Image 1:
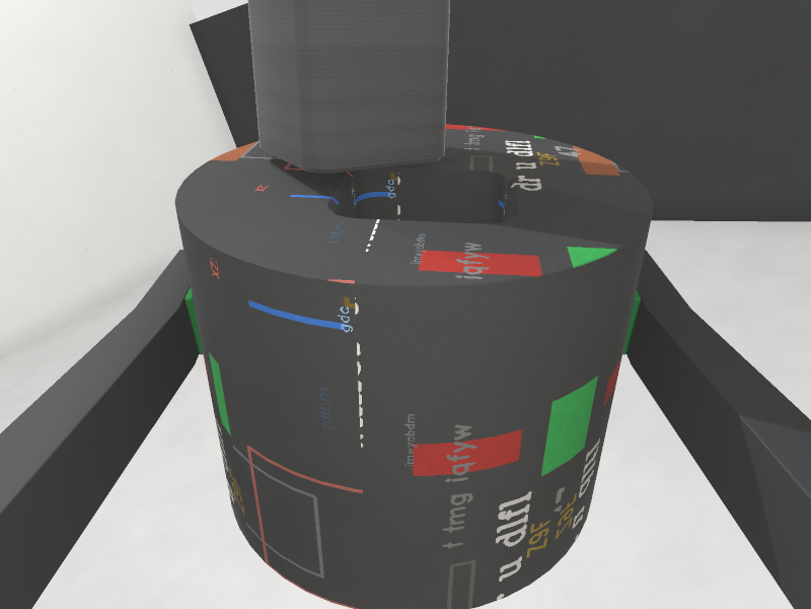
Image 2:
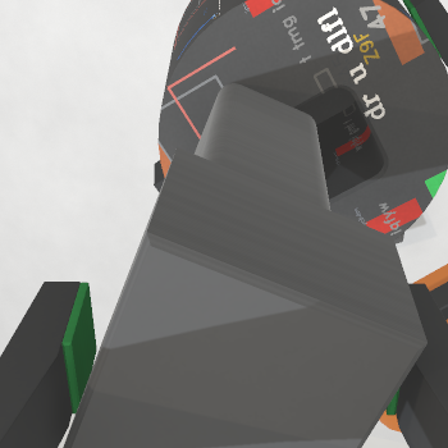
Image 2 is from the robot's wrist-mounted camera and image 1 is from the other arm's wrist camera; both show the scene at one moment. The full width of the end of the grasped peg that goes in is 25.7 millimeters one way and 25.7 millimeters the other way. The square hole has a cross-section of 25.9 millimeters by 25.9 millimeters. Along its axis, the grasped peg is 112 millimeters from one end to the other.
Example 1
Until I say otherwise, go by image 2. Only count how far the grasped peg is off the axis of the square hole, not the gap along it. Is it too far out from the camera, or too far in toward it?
Too far in toward the camera, 5.7 mm.

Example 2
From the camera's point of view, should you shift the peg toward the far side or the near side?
The far side

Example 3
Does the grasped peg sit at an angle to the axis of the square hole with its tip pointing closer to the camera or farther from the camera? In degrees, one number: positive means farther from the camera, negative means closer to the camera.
5

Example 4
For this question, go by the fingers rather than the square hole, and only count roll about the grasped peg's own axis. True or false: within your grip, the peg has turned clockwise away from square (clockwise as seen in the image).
True

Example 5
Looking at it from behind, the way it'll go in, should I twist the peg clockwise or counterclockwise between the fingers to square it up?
counterclockwise

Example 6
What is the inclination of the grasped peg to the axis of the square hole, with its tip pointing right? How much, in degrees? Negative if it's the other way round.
2
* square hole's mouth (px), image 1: (426, 187)
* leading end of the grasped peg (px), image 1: (350, 154)
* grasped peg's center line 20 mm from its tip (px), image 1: (347, 27)
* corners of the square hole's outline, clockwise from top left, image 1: (358, 160), (506, 165), (513, 222), (329, 214)
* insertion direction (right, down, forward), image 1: [-0.01, 0.87, 0.50]
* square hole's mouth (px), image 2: (322, 152)
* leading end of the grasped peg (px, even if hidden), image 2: (252, 146)
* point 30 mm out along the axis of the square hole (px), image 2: (335, 204)
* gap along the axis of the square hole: 1.7 mm
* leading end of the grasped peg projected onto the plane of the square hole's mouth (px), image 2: (252, 144)
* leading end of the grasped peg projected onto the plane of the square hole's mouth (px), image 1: (350, 163)
